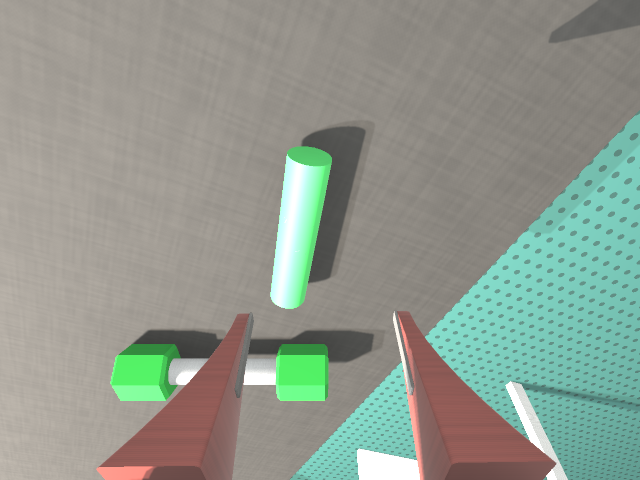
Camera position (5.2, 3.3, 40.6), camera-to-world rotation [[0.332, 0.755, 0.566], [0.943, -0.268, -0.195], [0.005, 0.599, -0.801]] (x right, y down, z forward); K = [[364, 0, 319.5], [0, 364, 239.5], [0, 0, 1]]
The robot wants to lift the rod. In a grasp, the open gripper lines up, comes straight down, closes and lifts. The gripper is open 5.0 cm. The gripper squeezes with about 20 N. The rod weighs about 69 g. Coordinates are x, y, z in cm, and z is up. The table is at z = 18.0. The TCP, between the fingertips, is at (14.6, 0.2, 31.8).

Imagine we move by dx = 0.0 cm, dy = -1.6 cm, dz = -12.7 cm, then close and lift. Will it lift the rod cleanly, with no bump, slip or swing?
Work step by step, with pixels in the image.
Open fingertips: (259, 170) and (336, 169)
Their height above the table: 1.1 cm
Way in: clear.
The fingers overlap it by 1.8 cm from their tips.
Width at the pads: 2.8 cm
Once gripped, the pads press on it about 5° from head-on.
Weight: about 69 g
Center of mass: (297, 235), 5.0 cm horizontally from the middle of where it's gripped
The pads can hold that.
Answer: Yes

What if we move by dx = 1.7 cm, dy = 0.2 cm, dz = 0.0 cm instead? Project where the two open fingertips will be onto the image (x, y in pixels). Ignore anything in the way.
(277, 343) and (407, 342)

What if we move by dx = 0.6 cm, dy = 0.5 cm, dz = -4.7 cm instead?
(283, 246) and (390, 244)
